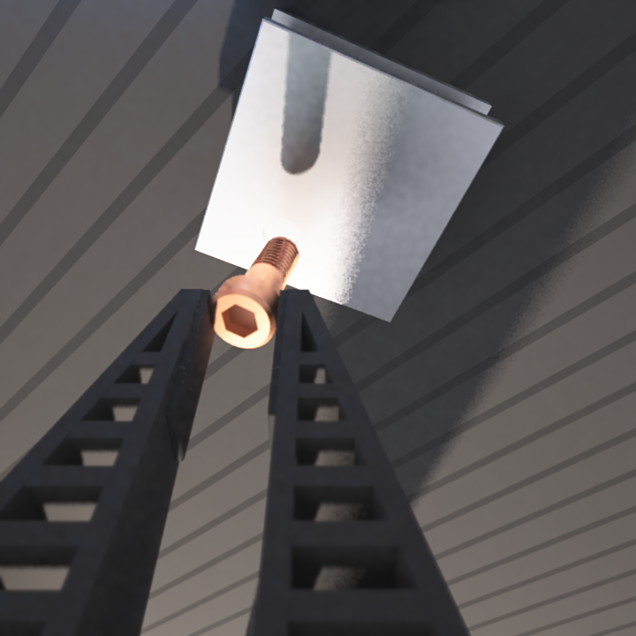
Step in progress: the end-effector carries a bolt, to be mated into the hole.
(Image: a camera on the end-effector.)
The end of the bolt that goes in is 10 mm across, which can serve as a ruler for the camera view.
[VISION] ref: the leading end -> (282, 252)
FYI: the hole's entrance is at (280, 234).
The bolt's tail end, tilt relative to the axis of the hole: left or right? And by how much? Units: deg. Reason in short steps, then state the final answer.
Leading end at (282, 252)
30 mm back along its center line: (246, 310)
If it were straight, that would be at (264, 315)
The difference has a component of 19.0 px left
At about 4.49 px/mm, that's 19.0 / 4.49 = 4.2 mm
Its tail end leans asin(4.2 / 30) = 8° that way, so its leading end points right
So: Left, 8°
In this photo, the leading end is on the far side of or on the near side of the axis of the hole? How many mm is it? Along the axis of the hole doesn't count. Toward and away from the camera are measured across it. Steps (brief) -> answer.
Leading end at (282, 252), hole at (280, 234)
Gap along the axis ≈ 10.4 mm
Pushed straight in, it lands at (287, 235)
Its miss has a component of 1.8 px to the near side
Scale that way ≈ 3.16 px/mm
Offset = 1.8 / 3.16 = 0.6 mm
So: Near side, 0.6 mm
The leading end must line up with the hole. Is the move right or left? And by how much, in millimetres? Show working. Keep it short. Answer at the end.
Leading end at (282, 252), hole at (280, 234)
Gap along the axis ≈ 10.4 mm
Pushed straight in, it lands at (287, 235)
Its miss has a component of 6.3 px right
Scale that way ≈ 3.56 px/mm
Offset = 6.3 / 3.56 = 1.8 mm
So: Left, 1.8 mm
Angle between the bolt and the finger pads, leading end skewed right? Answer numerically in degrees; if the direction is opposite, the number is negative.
13
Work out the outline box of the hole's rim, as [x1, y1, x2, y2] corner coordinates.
[262, 217, 299, 251]
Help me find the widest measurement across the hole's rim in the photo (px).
37 px
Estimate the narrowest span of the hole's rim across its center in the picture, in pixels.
33 px
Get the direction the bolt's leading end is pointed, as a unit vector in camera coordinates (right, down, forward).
[0.22, -0.53, 0.82]
